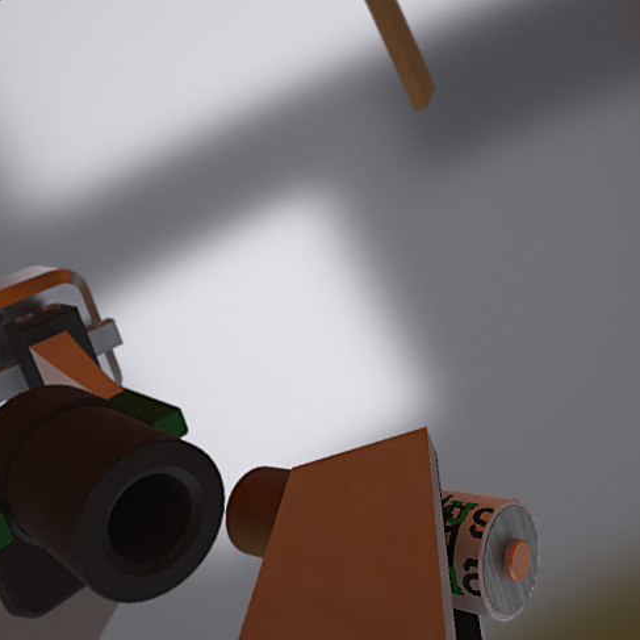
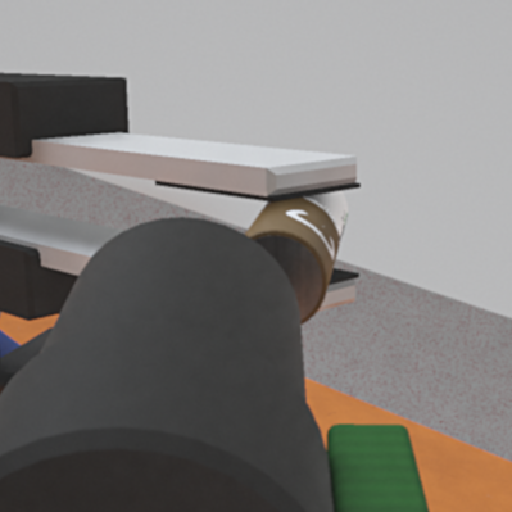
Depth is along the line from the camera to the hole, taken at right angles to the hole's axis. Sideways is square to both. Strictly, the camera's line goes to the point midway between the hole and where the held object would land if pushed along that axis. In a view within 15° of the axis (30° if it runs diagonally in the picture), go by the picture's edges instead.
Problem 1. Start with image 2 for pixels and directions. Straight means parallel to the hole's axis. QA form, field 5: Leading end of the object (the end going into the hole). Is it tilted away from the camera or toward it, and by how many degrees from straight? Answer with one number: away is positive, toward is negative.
-4.5°

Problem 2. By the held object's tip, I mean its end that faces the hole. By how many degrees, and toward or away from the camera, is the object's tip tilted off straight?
4.5 degrees, toward the camera.

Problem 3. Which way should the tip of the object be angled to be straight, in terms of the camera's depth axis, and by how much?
Away from the camera, 4.5°

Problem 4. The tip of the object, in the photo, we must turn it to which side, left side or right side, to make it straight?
right

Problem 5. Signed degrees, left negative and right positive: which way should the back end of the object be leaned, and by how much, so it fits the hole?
-7.9°

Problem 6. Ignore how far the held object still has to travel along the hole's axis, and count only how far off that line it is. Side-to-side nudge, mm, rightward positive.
-10.9 mm

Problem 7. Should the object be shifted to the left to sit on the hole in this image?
Yes
